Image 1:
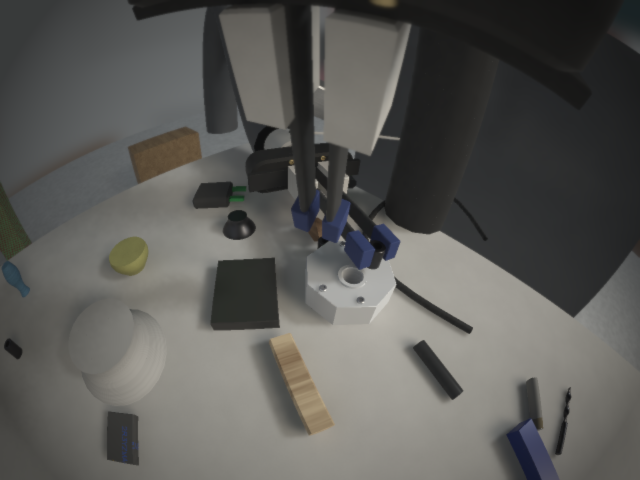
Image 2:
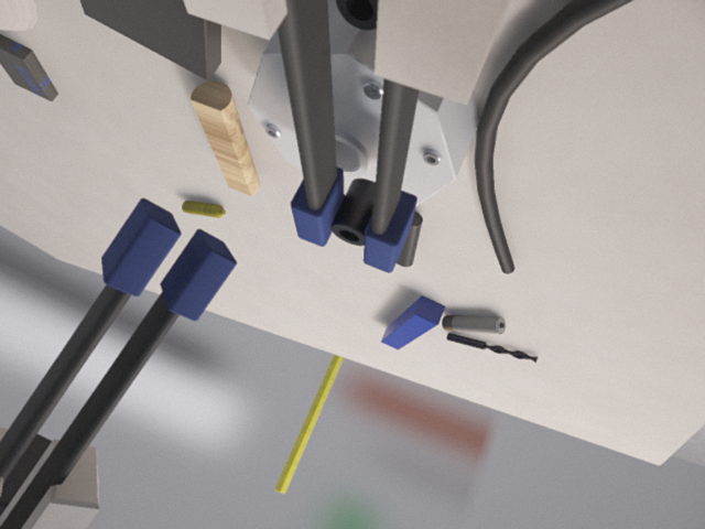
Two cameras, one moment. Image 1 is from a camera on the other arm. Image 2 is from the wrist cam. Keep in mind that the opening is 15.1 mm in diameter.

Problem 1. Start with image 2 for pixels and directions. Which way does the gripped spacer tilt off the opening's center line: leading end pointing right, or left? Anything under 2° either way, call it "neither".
neither
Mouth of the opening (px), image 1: (352, 275)
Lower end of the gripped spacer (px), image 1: (371, 262)
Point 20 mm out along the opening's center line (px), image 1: (357, 256)
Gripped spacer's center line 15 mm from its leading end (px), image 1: (376, 248)
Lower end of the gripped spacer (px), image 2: (369, 190)
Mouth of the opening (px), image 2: (337, 155)
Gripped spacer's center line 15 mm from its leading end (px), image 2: (351, 230)
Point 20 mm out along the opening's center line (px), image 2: (312, 205)
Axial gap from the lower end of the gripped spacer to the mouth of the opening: 7.8 mm
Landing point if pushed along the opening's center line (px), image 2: (378, 171)
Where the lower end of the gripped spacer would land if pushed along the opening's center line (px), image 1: (369, 270)
